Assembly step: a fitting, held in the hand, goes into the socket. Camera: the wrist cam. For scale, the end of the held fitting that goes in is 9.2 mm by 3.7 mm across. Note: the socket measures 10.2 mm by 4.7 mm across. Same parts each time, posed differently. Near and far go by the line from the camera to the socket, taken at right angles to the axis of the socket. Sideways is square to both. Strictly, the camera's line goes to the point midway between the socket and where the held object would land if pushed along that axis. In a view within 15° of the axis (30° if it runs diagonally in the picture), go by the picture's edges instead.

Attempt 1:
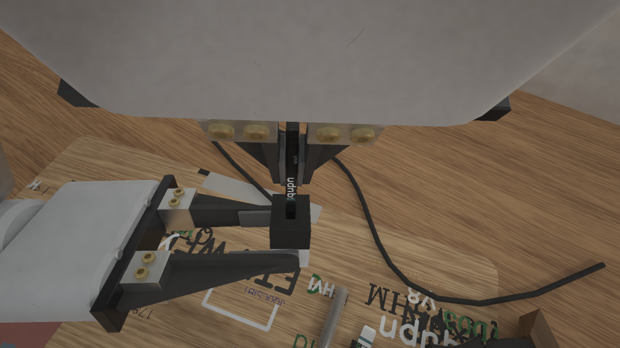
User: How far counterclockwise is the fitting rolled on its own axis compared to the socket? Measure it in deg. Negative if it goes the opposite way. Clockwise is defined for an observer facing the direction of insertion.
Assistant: 0.0
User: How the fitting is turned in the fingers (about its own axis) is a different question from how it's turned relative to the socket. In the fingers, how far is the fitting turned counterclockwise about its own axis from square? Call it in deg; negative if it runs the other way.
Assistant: 0.0
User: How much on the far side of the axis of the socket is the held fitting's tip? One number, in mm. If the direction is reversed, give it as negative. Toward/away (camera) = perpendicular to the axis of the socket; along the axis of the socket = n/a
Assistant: 0.0
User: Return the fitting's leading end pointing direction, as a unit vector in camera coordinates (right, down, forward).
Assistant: [-0.05, 0.78, 0.62]

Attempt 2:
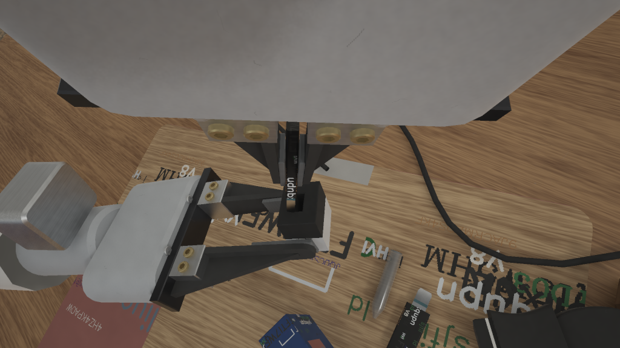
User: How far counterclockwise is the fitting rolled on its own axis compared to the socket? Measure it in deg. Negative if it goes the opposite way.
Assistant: 8.5
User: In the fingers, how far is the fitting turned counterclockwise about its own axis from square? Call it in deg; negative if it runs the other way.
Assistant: 0.0
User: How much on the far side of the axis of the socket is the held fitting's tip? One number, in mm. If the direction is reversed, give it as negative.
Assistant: -1.0
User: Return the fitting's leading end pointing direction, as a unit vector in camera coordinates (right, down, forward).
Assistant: [-0.05, 0.78, 0.62]

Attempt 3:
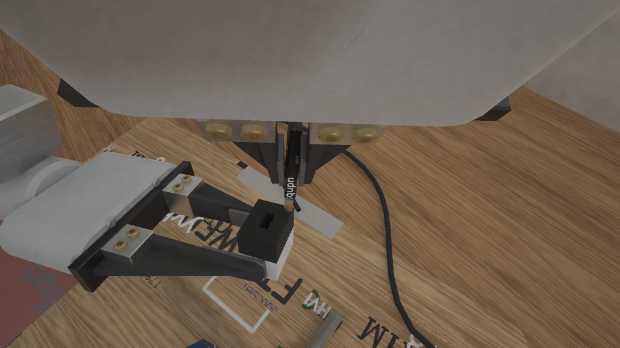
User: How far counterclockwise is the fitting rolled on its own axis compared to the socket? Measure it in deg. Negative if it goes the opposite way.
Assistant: 20.4
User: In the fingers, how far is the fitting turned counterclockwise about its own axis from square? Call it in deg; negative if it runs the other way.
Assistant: 2.4
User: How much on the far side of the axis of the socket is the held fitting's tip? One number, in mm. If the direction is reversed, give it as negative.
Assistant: 4.8
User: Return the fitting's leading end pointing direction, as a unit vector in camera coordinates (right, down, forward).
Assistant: [-0.11, 0.78, 0.62]

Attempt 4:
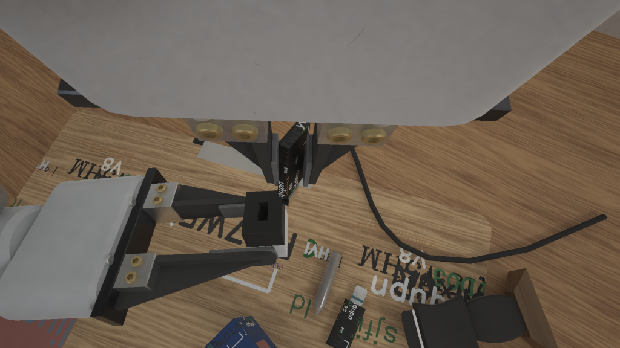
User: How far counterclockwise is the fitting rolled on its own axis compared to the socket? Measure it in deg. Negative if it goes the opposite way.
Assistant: -30.6
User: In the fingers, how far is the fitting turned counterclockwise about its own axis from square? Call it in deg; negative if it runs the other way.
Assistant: -29.9
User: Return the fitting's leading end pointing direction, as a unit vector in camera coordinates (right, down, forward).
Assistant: [-0.09, 0.60, 0.79]
